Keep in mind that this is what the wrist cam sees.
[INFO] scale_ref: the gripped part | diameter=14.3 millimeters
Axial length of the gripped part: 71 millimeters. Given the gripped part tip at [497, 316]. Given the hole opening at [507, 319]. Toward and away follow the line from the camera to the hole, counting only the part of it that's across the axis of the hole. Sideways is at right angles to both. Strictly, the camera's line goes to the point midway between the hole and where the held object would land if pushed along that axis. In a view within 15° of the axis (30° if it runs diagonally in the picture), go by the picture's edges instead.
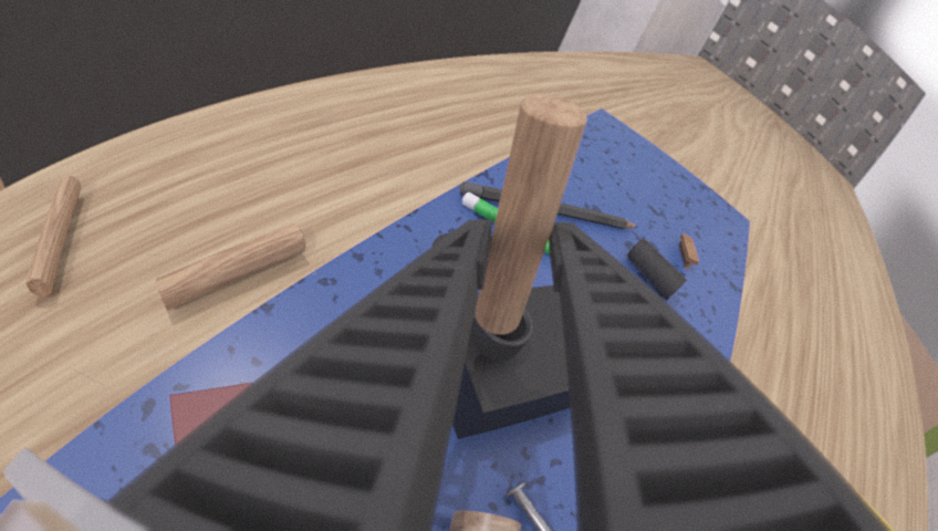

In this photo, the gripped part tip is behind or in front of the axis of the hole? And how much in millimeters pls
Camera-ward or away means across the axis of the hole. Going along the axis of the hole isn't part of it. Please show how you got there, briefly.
Lower end at [497, 316], hole at [507, 319]
Gap along the axis ≈ 12.2 mm
Pushed straight in, it lands at [484, 336]
Its miss has a component of 26.1 px toward the viewer
Scale that way ≈ 2.24 px/mm
Offset = 26.1 / 2.24 = 11.7 mm
Answer: In front, 11.7 mm
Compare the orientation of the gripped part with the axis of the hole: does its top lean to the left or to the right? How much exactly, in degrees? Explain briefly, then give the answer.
Lower end at [497, 316]
50 mm back along its center line: [533, 187]
If it were straight, that would be at [570, 200]
The difference has a component of 37.6 px to the left
At about 4.23 px/mm, that's 37.6 / 4.23 = 8.9 mm
Its top leans asin(8.9 / 50) = 10° that way, so its lower end points to the right
Answer: Left, 10°
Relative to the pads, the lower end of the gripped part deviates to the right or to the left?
Left
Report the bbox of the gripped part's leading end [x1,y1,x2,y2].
[477, 301, 517, 333]
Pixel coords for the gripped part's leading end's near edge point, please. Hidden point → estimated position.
[488, 330]
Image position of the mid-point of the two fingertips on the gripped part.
[520, 233]
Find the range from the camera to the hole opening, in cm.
15.1 cm
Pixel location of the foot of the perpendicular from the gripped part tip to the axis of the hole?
[520, 300]
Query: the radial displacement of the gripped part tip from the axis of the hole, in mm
12.1 mm
